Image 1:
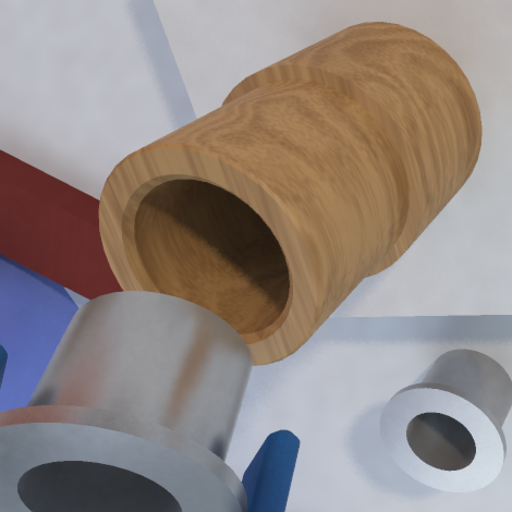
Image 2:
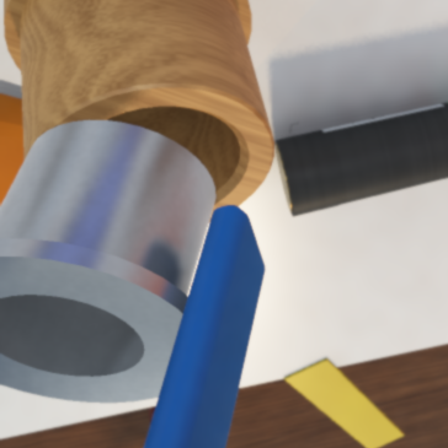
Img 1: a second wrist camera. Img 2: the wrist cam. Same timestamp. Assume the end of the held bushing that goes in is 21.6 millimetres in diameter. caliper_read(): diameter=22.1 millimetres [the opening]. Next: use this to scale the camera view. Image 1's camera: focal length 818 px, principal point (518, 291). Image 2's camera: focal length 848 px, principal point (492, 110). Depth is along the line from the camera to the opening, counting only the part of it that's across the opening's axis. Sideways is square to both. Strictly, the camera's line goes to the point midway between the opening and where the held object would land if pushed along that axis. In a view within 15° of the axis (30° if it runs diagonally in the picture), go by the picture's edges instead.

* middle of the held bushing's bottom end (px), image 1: (163, 352)
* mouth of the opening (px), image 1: (206, 264)
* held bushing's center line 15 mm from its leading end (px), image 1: (121, 455)
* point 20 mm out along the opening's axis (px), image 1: (94, 351)
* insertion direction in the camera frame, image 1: [0.27, -0.49, 0.83]
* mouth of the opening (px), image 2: (157, 169)
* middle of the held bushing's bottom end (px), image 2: (124, 182)
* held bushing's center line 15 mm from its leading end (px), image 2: (81, 288)
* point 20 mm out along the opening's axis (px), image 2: (177, 293)
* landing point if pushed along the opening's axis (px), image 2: (118, 133)
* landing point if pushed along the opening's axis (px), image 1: (201, 319)
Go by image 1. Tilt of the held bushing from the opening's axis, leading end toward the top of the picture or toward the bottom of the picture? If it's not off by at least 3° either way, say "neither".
up
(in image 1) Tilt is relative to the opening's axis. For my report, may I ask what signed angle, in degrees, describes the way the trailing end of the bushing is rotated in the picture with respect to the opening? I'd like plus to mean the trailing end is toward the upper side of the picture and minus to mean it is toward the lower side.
-21°
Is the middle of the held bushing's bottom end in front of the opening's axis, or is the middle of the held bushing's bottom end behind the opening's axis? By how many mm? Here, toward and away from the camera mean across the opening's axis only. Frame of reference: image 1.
7.5 mm behind
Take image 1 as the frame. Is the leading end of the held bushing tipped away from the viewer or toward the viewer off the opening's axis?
away
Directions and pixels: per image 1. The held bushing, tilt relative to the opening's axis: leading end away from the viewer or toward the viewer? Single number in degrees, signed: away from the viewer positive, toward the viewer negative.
3
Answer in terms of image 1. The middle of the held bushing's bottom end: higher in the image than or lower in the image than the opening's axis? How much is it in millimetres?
5.0 mm lower
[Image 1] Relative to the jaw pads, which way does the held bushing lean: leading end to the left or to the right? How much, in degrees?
0°
